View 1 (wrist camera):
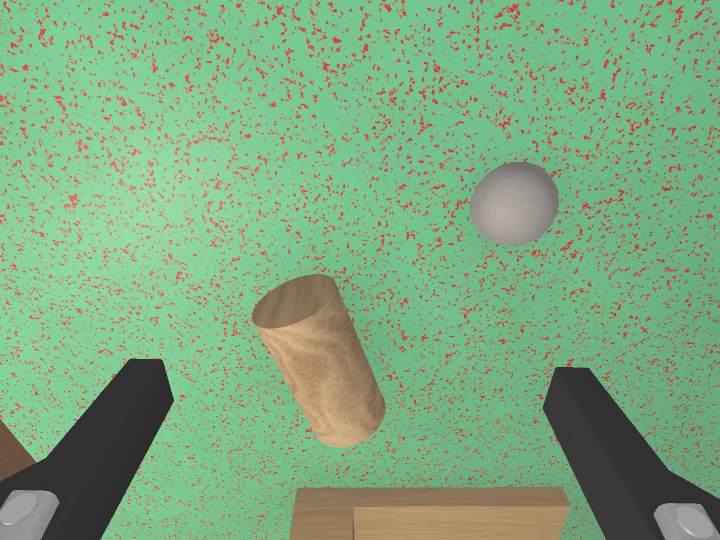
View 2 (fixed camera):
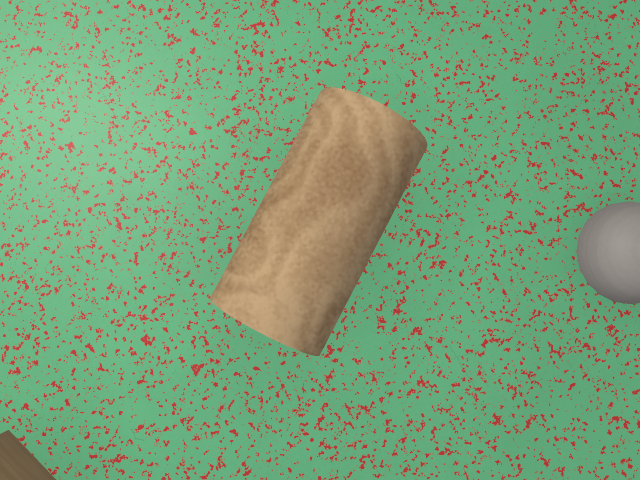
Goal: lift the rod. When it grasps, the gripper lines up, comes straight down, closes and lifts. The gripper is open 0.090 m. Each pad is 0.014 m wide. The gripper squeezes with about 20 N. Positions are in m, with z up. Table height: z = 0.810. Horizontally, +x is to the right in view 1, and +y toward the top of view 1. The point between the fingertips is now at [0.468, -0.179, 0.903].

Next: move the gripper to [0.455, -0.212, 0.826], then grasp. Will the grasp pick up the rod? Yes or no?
Yes

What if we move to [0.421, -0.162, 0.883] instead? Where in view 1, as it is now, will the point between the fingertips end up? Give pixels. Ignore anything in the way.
[181, 281]

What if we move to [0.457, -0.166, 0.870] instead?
[325, 270]

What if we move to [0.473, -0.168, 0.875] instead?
[380, 284]

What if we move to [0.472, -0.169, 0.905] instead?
[380, 356]

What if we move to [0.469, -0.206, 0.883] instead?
[363, 401]

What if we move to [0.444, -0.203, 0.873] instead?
[289, 371]

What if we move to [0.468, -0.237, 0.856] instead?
[360, 406]
